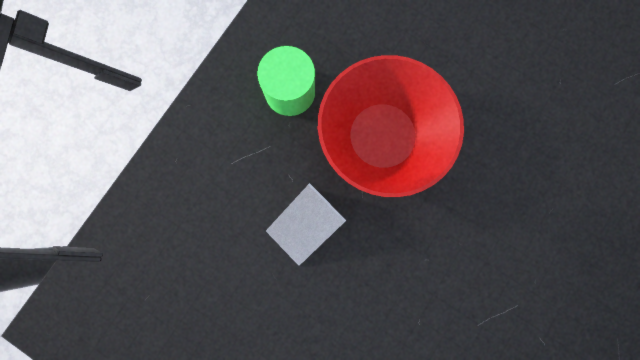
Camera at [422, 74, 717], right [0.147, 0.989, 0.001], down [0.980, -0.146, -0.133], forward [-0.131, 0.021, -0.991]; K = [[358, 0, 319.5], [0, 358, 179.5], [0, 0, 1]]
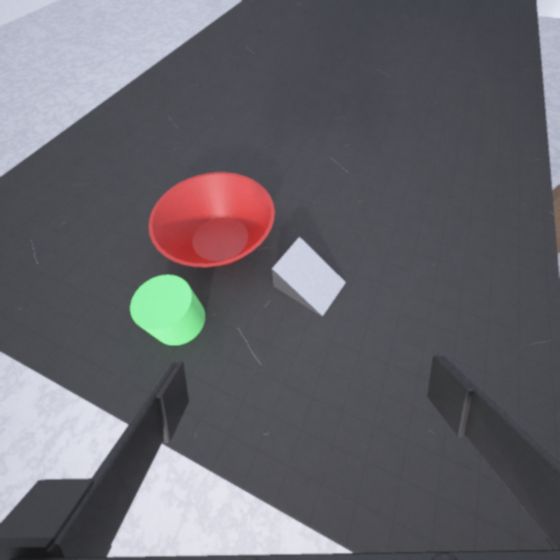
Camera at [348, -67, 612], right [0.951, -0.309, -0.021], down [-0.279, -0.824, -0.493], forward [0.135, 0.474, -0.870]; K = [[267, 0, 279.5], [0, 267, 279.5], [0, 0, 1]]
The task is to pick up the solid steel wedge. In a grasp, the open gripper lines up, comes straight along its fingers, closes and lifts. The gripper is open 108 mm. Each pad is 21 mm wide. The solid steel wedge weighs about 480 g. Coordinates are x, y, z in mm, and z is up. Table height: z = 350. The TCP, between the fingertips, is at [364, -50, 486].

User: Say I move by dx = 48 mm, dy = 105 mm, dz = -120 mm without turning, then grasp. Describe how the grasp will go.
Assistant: It slips out of the fingers as they lift.

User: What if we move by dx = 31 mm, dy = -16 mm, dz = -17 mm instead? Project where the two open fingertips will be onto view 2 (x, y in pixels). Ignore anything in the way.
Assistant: [265, 399] and [486, 395]

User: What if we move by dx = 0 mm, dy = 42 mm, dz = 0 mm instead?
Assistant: [175, 301] and [383, 296]

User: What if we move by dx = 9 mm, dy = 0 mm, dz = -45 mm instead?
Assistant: [225, 388] and [407, 384]
